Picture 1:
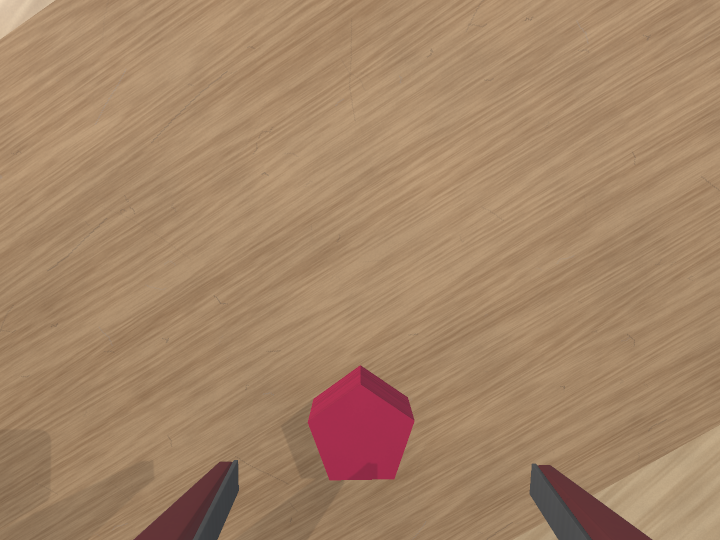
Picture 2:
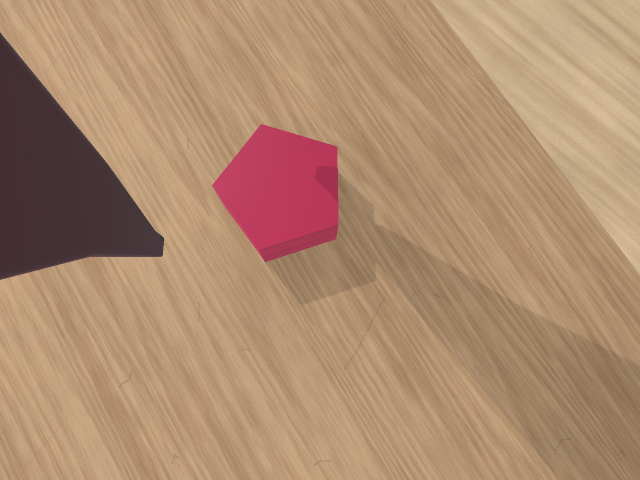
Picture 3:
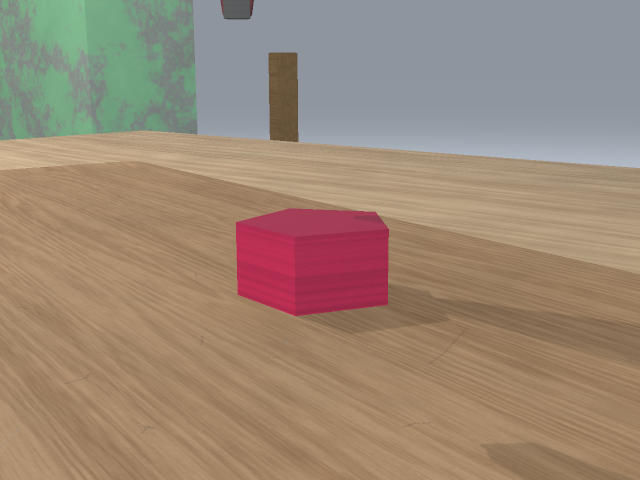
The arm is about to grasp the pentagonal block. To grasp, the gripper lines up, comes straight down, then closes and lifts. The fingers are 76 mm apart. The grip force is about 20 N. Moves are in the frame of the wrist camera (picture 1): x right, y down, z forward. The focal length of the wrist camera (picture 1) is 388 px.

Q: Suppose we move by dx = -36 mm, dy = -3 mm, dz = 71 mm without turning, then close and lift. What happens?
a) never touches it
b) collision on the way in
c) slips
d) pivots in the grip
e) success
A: b

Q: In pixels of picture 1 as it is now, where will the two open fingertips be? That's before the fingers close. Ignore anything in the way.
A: (207, 383) and (378, 385)
